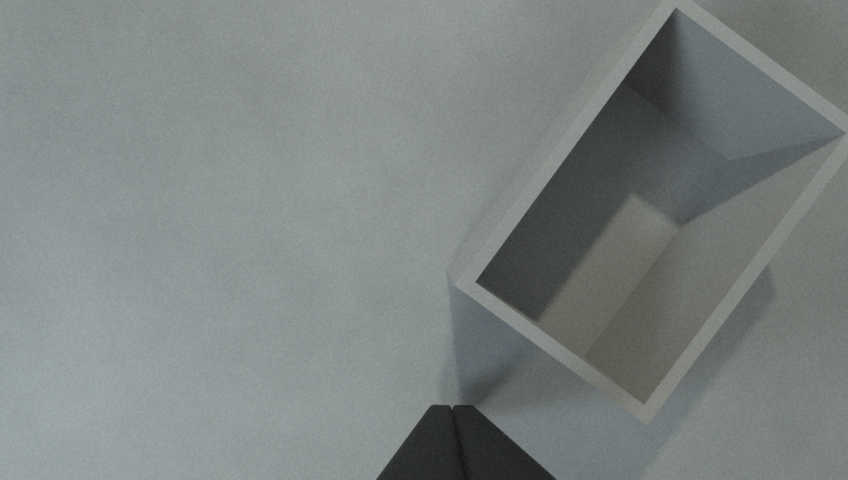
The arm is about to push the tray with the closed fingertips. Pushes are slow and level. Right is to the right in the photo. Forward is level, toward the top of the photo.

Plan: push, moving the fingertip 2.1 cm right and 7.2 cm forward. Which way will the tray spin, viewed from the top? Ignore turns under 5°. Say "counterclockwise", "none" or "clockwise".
clockwise
